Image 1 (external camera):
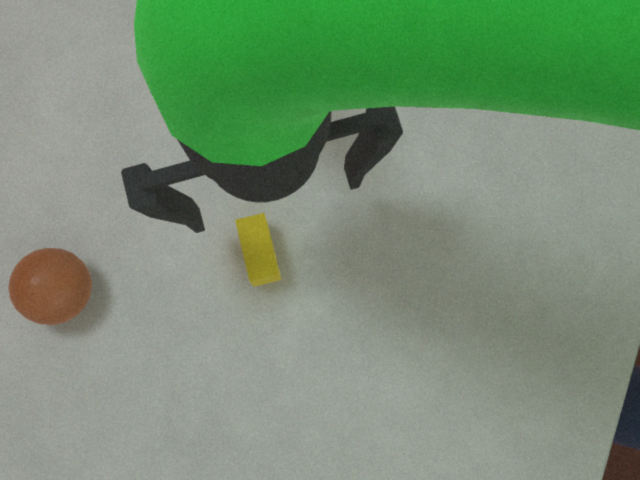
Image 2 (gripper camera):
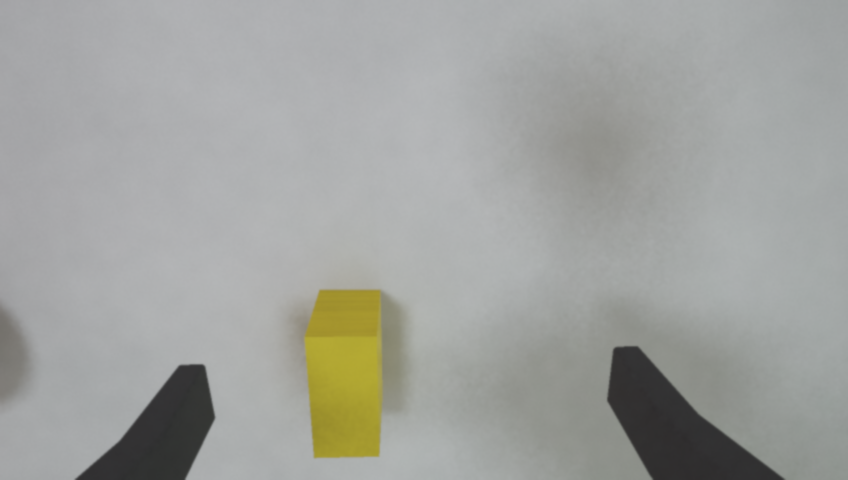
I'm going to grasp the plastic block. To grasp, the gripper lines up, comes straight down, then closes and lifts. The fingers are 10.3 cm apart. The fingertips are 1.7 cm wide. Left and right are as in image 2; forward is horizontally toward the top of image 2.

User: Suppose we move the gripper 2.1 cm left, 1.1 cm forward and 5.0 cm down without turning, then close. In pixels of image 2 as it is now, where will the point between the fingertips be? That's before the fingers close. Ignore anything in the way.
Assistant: (346, 268)

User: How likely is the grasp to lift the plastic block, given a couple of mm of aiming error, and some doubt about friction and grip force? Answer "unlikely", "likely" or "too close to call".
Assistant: unlikely

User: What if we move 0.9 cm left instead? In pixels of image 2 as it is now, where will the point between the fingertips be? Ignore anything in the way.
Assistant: (378, 384)

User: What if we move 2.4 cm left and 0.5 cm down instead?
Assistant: (320, 375)

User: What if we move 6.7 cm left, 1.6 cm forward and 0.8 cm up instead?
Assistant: (118, 352)

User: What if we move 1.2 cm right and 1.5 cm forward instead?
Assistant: (461, 333)

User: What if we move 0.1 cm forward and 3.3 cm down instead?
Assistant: (410, 316)

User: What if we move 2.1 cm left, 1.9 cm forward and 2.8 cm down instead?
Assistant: (336, 274)

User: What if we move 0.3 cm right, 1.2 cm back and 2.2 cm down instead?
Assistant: (420, 373)
